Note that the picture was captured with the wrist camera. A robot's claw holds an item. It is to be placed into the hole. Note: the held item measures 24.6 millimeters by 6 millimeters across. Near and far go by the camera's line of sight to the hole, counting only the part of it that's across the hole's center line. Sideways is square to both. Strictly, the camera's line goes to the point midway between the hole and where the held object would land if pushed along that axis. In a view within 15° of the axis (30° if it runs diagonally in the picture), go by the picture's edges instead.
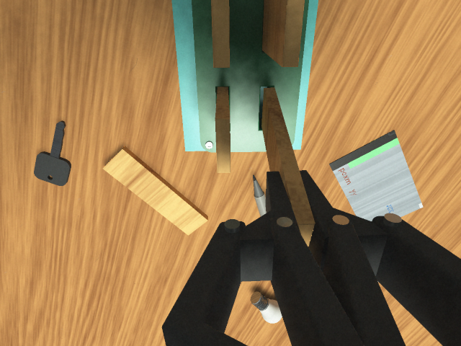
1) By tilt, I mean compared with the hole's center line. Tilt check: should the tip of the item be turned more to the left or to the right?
left
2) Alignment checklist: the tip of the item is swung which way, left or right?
right
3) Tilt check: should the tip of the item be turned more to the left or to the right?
left
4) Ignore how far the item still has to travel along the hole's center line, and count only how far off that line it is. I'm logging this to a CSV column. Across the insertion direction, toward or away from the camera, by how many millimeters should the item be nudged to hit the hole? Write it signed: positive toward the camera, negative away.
-1
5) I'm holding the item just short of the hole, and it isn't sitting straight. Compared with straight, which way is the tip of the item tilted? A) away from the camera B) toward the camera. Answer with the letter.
B
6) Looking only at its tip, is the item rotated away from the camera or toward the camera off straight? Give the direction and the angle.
Toward the camera, 13°
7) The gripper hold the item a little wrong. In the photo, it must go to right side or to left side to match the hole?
Left side
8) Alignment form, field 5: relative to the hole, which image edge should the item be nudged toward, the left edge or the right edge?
Left edge
